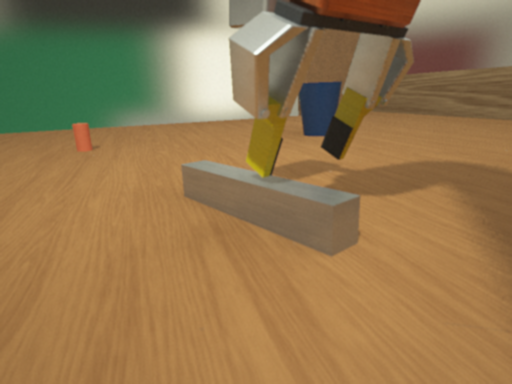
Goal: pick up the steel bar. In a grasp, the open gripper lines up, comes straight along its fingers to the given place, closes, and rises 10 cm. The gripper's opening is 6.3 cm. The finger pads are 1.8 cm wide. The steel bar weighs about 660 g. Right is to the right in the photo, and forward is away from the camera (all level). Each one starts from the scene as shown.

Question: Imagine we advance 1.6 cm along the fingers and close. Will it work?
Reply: No.

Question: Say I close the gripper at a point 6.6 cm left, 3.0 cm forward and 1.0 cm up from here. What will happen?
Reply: The fingers miss it, and close on air.

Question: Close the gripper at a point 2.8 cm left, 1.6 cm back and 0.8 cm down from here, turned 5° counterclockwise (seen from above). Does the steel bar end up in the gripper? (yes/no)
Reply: yes

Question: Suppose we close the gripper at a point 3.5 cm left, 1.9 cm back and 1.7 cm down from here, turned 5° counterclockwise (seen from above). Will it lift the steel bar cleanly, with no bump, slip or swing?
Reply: Yes

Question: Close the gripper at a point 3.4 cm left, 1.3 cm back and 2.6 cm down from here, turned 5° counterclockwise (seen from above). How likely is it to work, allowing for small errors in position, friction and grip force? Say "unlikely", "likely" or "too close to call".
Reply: likely

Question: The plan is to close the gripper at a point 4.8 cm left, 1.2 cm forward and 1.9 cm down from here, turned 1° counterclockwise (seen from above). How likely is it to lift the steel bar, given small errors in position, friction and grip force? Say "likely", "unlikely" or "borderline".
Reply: likely

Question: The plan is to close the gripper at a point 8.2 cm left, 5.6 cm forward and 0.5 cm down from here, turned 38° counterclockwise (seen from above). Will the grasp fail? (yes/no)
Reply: yes

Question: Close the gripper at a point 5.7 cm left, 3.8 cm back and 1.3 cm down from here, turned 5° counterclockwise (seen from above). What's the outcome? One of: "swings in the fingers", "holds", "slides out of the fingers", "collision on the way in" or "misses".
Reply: collision on the way in

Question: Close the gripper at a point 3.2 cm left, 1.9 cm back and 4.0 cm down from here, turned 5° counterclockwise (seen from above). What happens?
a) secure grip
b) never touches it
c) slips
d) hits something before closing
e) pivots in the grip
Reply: d

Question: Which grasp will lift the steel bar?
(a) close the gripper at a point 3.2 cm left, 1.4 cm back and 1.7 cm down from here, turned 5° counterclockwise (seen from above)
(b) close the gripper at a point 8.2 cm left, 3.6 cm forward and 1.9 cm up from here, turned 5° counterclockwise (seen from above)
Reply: (a)
